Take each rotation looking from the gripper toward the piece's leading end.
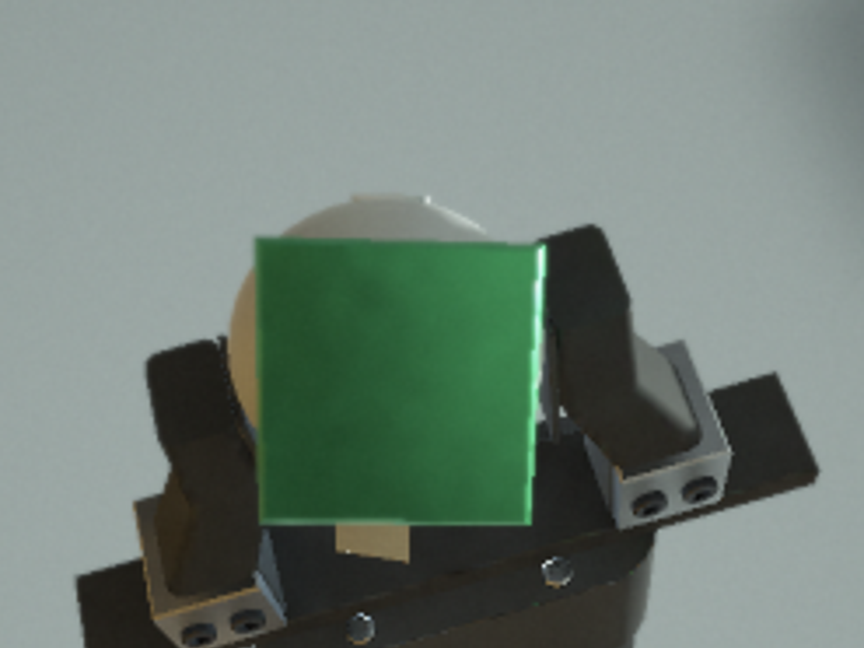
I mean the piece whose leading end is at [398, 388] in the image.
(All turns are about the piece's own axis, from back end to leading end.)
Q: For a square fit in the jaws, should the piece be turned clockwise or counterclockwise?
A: Clockwise
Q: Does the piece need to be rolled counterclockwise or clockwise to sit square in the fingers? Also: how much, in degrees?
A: Clockwise, 17°
